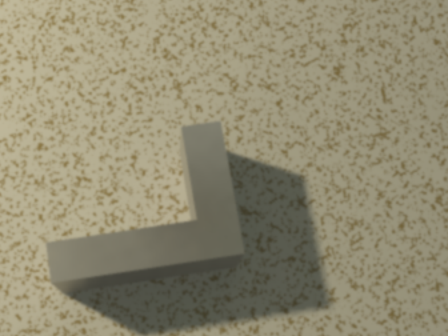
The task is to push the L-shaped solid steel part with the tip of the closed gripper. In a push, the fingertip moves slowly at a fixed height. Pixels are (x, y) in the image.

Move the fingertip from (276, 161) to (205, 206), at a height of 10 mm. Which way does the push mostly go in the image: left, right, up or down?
left

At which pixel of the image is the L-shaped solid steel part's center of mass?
(167, 229)

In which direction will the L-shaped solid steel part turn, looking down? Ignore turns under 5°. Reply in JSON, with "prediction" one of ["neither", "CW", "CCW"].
{"prediction": "neither"}
